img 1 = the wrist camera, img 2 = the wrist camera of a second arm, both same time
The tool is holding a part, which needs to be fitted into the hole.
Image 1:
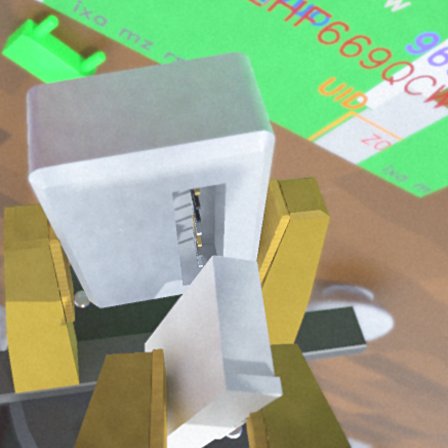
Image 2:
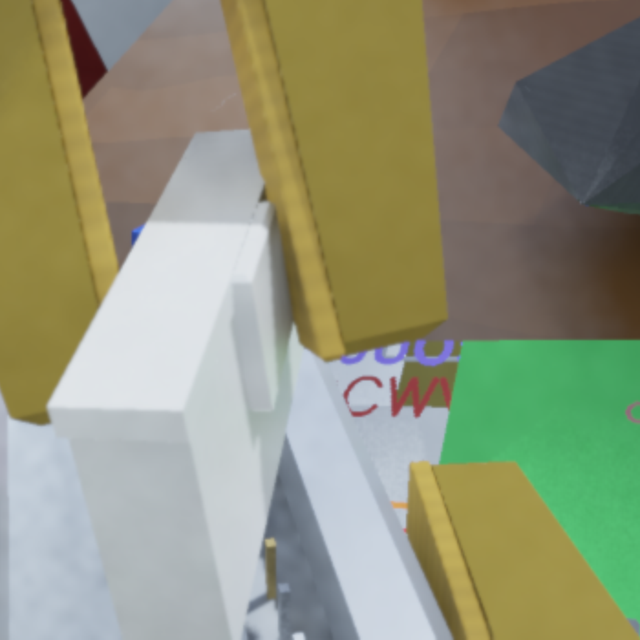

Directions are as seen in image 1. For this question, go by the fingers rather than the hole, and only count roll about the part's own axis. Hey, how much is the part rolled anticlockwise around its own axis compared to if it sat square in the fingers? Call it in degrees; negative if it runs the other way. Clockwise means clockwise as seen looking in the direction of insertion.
-22
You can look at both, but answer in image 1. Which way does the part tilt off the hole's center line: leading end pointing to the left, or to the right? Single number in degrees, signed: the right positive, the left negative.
6
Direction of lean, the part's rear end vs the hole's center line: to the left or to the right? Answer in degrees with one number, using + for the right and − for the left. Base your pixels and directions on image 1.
-6
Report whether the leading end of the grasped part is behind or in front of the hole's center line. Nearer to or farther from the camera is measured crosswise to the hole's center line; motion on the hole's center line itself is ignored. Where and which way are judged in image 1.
behind
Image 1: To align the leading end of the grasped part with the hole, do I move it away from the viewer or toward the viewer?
toward
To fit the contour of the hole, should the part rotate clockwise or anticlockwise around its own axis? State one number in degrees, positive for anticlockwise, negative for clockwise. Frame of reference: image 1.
22
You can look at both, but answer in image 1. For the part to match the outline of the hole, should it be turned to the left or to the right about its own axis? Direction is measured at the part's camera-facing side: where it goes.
left
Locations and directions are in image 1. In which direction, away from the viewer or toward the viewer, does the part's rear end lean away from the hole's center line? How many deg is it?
toward, 5 degrees
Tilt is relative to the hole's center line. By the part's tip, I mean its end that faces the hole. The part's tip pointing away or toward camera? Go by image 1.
away
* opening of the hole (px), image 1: (201, 242)
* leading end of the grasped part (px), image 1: (194, 306)
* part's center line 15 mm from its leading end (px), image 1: (201, 404)
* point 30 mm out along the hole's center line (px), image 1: (245, 447)
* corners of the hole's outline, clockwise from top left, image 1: (172, 192), (226, 182), (222, 279), (182, 286)
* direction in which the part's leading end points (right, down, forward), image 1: [-0.03, -0.79, 0.62]
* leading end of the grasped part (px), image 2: (233, 461)
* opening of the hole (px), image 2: (258, 487)
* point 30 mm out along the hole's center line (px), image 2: (252, 154)
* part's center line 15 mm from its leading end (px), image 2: (199, 282)
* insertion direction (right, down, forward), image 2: [0.06, 0.89, 0.45]
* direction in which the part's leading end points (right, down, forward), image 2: [0.18, 0.90, 0.39]
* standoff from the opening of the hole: 8.3 mm
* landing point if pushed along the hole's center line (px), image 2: (236, 544)
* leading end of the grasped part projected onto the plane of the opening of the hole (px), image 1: (185, 259)
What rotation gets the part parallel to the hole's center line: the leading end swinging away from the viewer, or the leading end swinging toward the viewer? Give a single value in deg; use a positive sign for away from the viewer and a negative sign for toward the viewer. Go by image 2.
3
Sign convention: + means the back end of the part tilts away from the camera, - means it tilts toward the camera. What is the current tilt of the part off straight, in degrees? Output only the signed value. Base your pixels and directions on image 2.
+3
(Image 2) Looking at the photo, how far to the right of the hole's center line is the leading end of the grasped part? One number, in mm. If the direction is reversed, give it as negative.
-1.8
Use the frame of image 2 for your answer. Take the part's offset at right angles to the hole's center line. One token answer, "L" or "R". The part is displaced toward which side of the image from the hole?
L
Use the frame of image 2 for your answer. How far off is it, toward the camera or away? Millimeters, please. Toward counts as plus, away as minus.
+5.6 mm
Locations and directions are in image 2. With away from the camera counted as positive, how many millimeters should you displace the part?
5.6 mm
